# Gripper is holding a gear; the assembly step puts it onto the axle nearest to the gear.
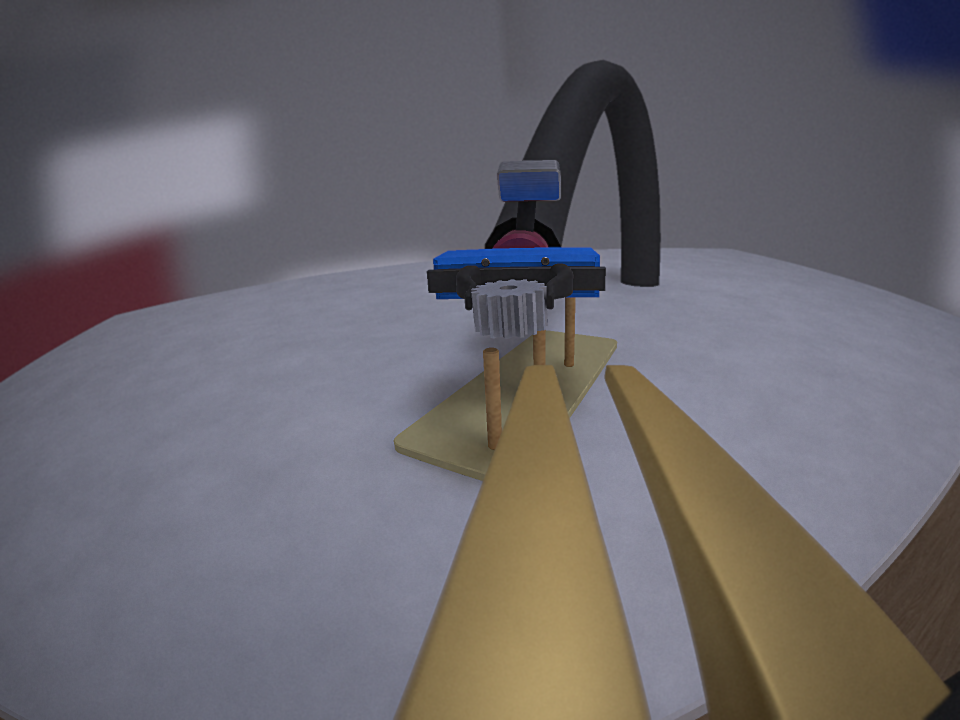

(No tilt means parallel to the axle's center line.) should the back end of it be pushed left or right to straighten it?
right

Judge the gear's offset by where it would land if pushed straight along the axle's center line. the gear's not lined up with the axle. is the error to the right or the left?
to the right

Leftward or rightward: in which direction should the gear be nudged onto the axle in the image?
Leftward

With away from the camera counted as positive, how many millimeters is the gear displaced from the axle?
-2.9 mm
